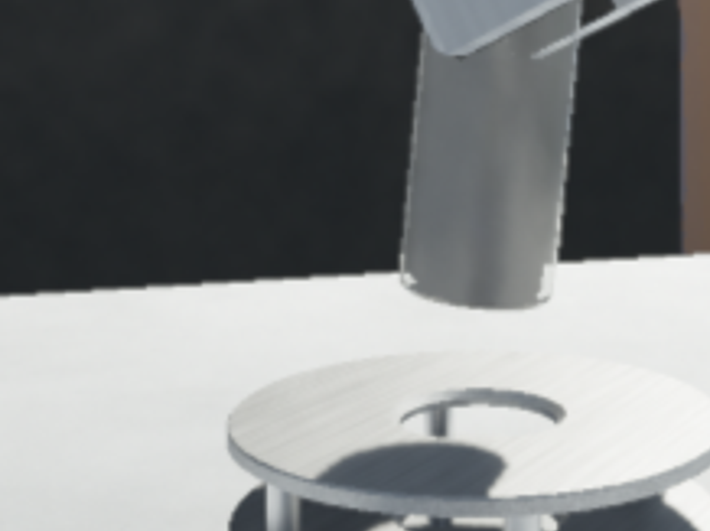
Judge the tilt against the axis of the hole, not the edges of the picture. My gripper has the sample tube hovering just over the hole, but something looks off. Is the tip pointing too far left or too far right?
Too far left.
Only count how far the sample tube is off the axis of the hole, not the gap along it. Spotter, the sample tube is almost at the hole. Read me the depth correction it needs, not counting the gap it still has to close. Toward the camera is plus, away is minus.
-4 mm
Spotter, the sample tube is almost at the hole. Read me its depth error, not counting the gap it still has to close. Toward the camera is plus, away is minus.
+4 mm
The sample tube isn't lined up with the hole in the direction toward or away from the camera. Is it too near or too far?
Too near
